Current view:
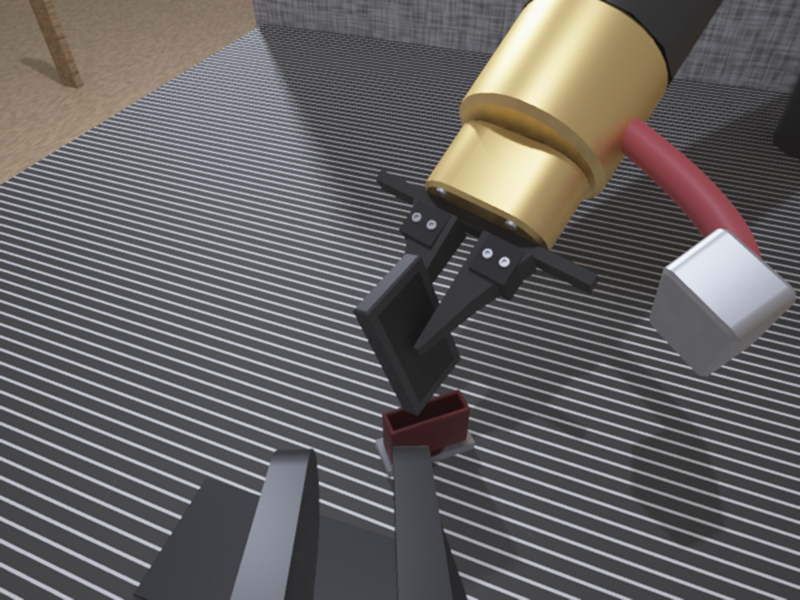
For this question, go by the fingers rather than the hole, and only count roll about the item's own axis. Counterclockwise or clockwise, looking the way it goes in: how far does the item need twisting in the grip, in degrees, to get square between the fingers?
clockwise, 3.1 degrees
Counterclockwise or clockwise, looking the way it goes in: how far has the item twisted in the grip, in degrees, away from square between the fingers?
counterclockwise, 3.1 degrees
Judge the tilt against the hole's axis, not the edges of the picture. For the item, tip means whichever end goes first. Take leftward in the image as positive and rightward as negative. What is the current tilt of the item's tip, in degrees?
-19.0°
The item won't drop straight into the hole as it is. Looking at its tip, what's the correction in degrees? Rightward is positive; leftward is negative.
-19.0°
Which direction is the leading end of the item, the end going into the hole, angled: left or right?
right
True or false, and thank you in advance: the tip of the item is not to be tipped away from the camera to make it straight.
False
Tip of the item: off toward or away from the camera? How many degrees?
Toward, 2.5°
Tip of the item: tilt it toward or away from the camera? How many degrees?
Away, 2.5°
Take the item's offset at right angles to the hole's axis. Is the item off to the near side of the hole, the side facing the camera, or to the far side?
near
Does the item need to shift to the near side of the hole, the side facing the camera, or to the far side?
far
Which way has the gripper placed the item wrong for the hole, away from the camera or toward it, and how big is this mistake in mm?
Toward the camera, 1.6 mm.
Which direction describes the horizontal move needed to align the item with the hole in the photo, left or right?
Left
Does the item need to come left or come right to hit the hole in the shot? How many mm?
Left, 2.8 mm
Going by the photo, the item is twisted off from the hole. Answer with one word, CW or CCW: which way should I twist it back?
CW
